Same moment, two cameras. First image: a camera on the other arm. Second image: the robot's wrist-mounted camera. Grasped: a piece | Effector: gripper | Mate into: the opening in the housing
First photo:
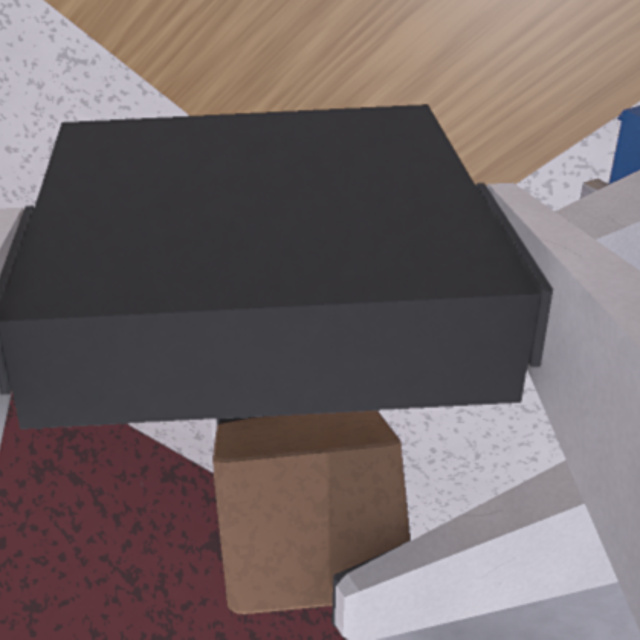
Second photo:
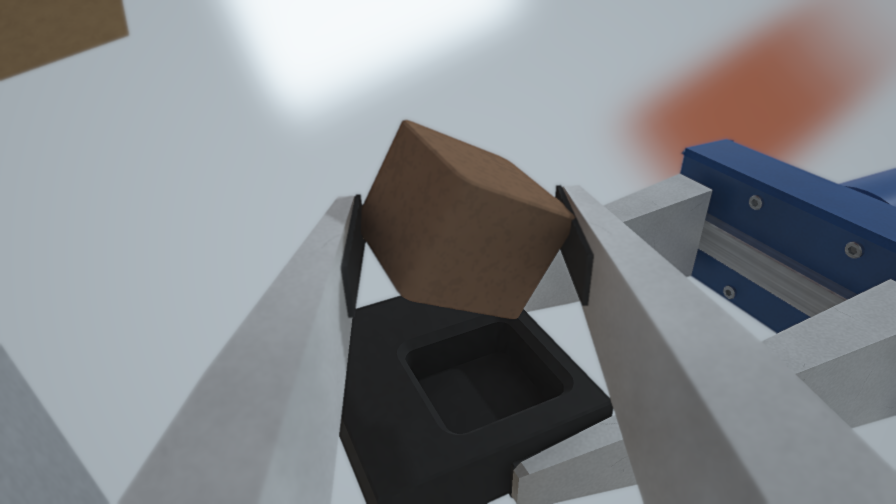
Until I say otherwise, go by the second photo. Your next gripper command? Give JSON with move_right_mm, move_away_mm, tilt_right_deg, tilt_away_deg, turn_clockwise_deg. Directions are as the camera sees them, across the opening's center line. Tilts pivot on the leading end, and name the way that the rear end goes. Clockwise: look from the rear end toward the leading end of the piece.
{"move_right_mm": 9.8, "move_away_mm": 5.0, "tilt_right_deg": -28, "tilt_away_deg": -11, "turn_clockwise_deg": 0}

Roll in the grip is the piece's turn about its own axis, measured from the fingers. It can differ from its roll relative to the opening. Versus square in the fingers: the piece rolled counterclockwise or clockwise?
Counterclockwise
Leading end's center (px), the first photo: (301, 430)
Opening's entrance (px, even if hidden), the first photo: (307, 315)
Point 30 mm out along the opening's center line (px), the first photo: (306, 473)
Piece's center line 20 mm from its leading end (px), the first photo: (313, 548)
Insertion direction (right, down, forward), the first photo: [-0.04, -0.85, -0.52]
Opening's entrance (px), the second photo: (481, 365)
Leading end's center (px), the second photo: (434, 269)
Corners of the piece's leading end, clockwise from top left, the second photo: (352, 220), (458, 247), (520, 320), (401, 299)
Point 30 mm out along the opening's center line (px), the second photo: (481, 259)
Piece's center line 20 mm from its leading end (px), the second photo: (480, 184)
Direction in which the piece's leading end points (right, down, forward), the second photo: [-0.45, 0.83, 0.33]
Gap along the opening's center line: 31.1 mm
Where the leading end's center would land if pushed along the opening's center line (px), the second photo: (440, 381)
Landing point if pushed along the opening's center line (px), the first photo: (301, 272)
